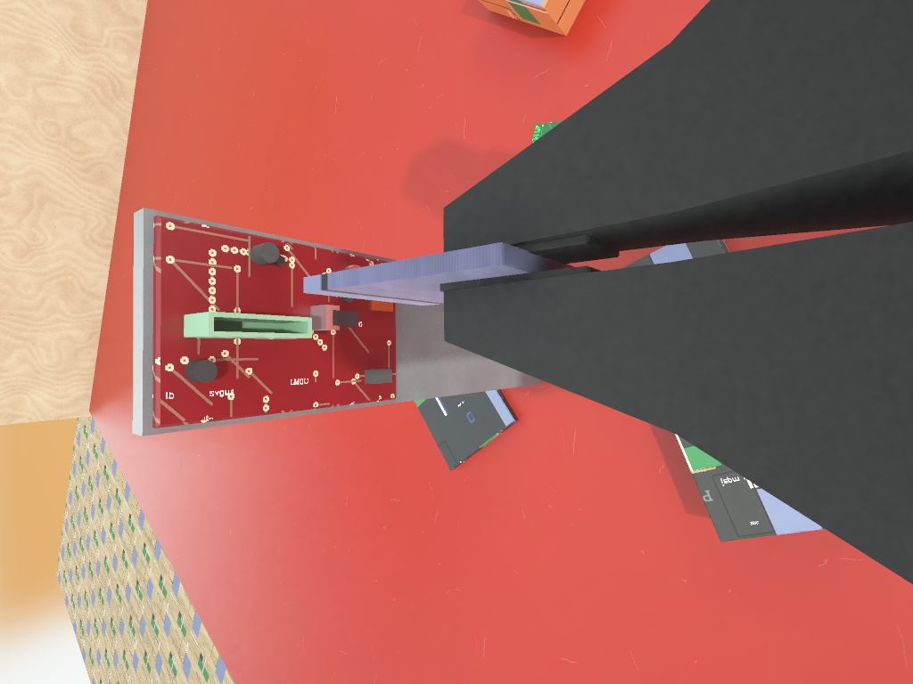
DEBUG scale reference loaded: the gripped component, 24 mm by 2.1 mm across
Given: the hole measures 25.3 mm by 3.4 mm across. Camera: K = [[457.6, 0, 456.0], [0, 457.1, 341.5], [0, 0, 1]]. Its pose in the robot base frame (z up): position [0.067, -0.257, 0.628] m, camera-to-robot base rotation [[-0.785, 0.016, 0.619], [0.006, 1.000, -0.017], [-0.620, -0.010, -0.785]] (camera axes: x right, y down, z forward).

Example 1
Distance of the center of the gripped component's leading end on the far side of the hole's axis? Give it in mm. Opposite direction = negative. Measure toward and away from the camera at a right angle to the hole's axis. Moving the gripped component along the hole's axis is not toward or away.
-13.5
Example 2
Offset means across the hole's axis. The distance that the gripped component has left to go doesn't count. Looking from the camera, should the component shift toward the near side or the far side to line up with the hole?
Far side
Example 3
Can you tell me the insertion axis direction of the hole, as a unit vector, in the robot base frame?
[1.00, 0.00, 0.00]
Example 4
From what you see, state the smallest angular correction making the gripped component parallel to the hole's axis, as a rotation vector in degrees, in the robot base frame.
[0, 0, 0]
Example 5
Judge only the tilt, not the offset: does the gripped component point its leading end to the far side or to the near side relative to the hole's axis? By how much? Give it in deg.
0°
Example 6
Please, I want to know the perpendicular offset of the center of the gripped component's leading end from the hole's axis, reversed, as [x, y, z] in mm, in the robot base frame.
[0.0, 2.4, -13.9]
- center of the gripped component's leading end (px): (370, 293)
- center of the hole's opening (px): (265, 326)
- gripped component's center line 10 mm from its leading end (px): (417, 287)
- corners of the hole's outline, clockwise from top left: (213, 316), (308, 321), (308, 333), (213, 331)
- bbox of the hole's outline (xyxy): [213, 316, 308, 333]
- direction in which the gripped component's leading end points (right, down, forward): [-0.78, 0.02, 0.62]
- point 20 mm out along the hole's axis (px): (311, 322)
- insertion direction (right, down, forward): [-0.78, 0.02, 0.62]
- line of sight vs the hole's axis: 29°
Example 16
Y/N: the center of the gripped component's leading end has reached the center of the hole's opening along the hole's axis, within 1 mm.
no
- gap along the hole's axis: 56.4 mm
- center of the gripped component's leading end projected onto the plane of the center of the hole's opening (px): (208, 313)
